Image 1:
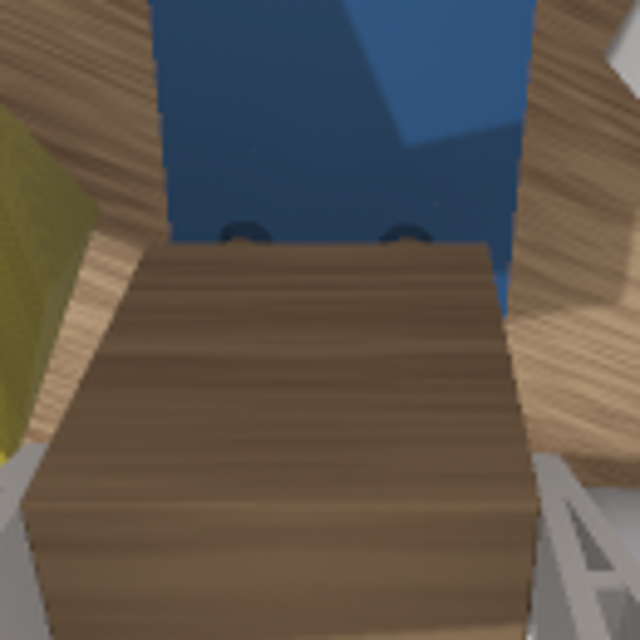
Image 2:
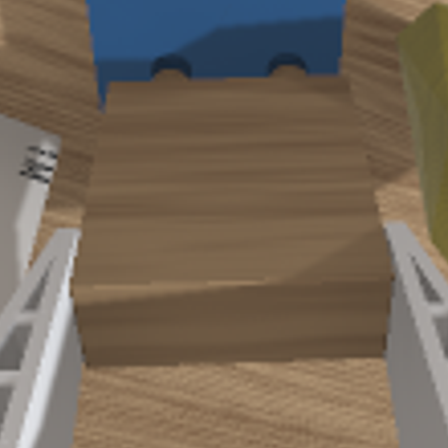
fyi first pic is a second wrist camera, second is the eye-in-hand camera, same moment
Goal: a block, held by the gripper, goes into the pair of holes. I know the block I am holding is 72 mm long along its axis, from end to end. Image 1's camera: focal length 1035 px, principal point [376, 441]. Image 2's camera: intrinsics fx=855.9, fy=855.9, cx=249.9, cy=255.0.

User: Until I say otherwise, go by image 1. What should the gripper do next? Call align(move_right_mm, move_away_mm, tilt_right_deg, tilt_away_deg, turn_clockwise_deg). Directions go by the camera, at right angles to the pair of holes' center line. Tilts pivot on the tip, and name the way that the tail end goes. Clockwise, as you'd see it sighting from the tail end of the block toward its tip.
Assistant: align(0.0, -0.1, 0, -1, 1)
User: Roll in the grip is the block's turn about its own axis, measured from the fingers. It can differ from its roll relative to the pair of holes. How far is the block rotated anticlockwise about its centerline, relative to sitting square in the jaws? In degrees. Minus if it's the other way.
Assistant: 1
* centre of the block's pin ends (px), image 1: [324, 263]
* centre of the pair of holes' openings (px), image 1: [326, 249]
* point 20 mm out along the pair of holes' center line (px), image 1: [319, 305]
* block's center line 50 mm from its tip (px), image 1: [301, 448]
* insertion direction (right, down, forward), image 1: [0.00, -0.54, 0.84]
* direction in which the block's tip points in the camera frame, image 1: [0.01, -0.55, 0.84]
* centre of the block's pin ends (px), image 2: [229, 83]
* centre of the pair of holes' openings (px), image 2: [229, 72]
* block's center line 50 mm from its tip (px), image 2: [232, 232]
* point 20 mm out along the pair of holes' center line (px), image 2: [229, 122]
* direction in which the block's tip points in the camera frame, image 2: [-0.03, -0.64, 0.76]
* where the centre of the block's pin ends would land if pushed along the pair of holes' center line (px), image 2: [229, 71]
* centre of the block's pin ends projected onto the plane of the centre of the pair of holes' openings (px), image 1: [325, 250]
